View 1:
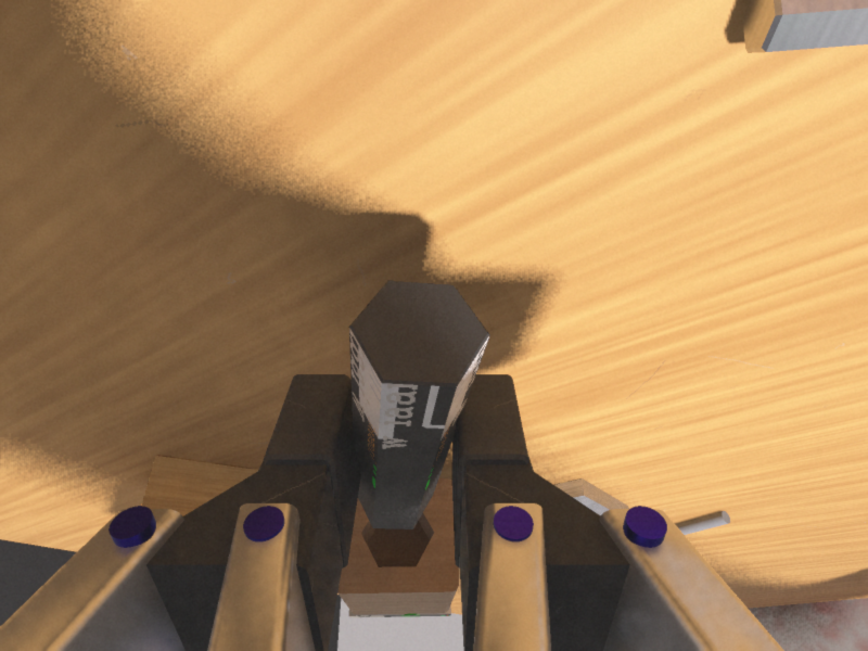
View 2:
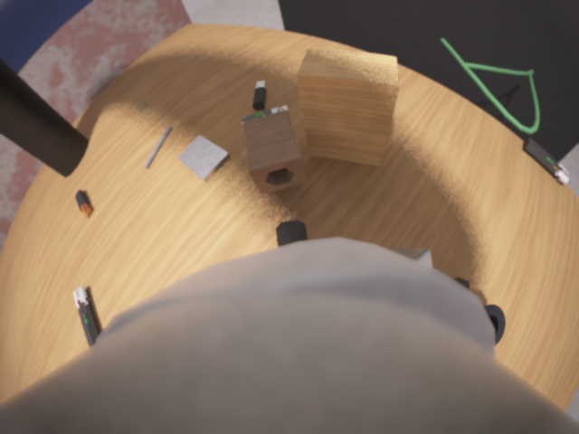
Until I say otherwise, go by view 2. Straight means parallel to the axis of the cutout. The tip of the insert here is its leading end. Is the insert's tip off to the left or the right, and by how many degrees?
The right, 4°
